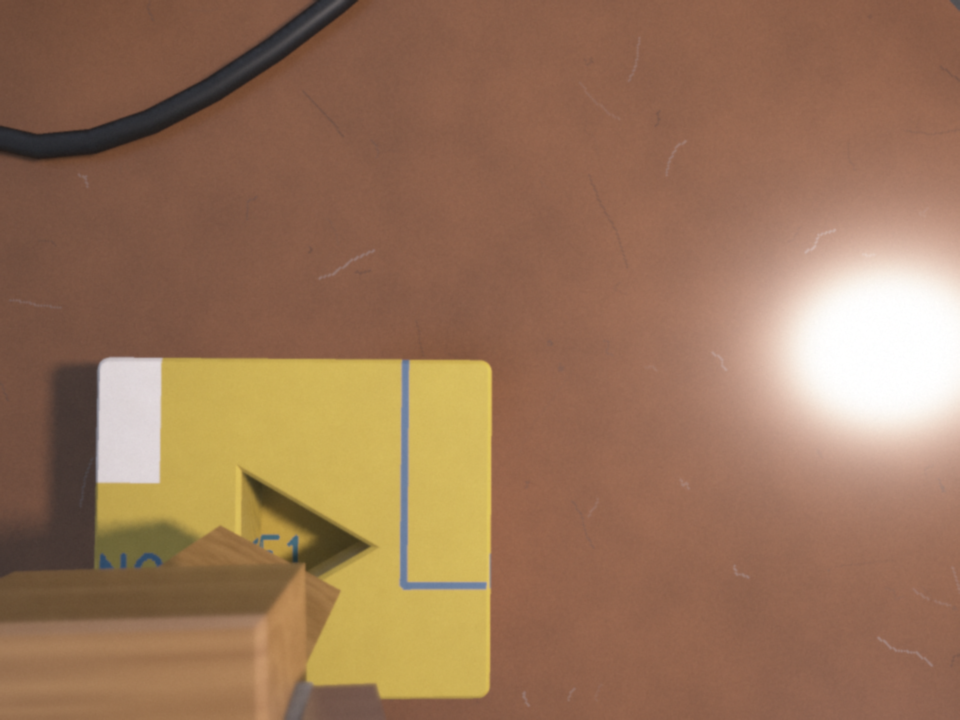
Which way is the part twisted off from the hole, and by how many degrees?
Counterclockwise, 2°
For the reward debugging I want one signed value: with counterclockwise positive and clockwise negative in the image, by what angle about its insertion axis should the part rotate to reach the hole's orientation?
-2°
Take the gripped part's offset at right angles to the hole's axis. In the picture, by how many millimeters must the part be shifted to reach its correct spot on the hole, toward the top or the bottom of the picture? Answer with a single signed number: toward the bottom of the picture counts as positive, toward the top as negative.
-5.0 mm
